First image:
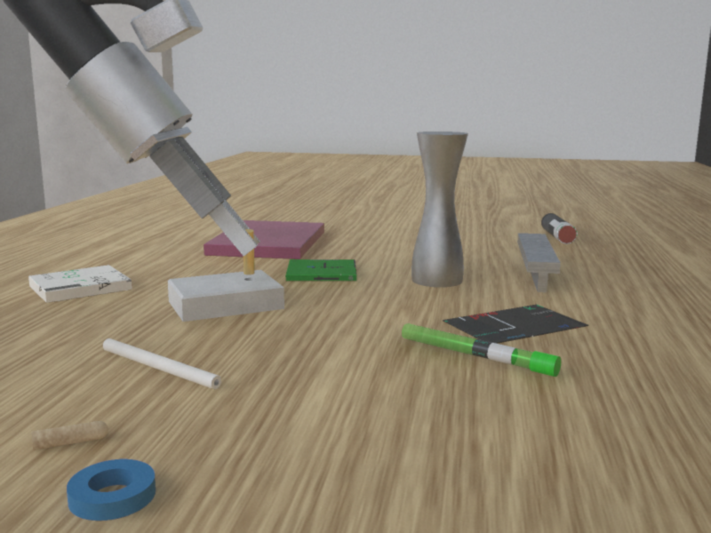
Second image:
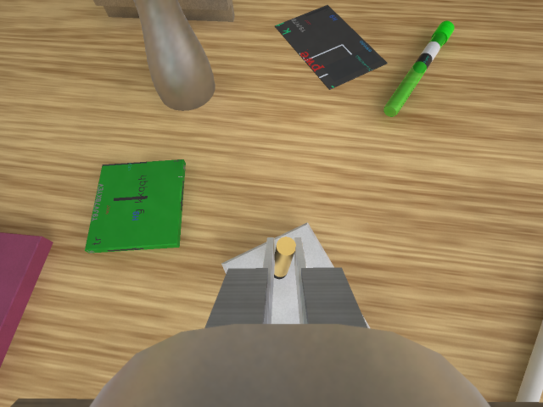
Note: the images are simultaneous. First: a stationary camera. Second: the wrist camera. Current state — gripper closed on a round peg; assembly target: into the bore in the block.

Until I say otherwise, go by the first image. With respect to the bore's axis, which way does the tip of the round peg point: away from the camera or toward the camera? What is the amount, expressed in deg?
Away, 5°

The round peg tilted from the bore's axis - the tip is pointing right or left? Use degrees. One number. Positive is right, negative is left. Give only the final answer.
0

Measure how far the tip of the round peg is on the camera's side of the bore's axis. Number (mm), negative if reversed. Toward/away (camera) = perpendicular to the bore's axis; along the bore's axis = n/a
0.6

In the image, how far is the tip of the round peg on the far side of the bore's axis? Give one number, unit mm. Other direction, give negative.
-0.6
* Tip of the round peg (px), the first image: (249, 273)
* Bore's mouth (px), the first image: (249, 279)
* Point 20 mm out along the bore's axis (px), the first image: (249, 253)
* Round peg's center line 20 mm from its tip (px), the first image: (248, 248)
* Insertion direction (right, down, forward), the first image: [-0.01, 0.97, 0.24]
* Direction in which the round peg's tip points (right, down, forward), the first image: [-0.03, 0.94, 0.33]
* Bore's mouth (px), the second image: (279, 270)
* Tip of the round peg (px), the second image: (280, 268)
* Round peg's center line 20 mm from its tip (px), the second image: (283, 256)
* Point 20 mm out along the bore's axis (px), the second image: (278, 259)
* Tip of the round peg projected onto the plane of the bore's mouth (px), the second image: (280, 271)
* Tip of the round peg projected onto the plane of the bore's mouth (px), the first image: (249, 279)
